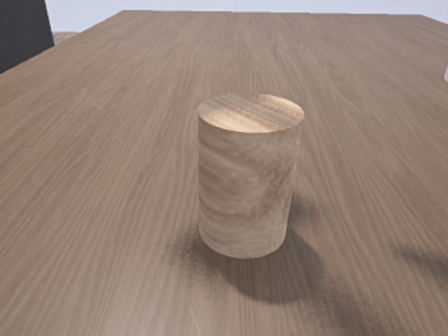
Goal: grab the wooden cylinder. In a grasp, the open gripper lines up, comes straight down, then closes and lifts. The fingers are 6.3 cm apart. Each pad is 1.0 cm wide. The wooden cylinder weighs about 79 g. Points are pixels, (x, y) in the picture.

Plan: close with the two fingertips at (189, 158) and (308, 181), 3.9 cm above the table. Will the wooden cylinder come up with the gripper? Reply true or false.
true
